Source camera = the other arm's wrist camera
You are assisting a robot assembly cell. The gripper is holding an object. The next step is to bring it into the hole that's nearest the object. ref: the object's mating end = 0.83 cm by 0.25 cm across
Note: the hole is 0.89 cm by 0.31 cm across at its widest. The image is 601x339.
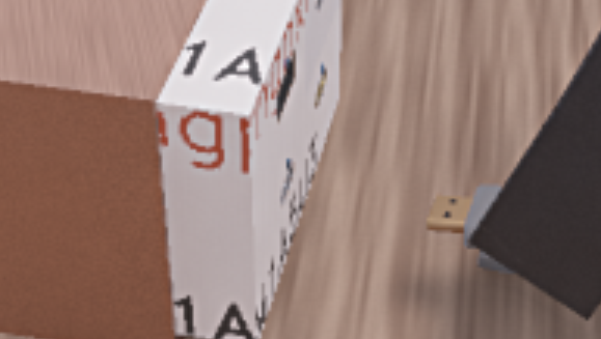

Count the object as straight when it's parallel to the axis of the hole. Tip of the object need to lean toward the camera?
Yes
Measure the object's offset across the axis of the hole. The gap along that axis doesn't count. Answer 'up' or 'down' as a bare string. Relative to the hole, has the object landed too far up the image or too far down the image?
down
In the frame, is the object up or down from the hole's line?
It's down from the line in the frame.
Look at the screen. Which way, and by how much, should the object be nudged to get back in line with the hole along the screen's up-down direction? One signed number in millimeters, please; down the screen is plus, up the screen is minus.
-1 mm
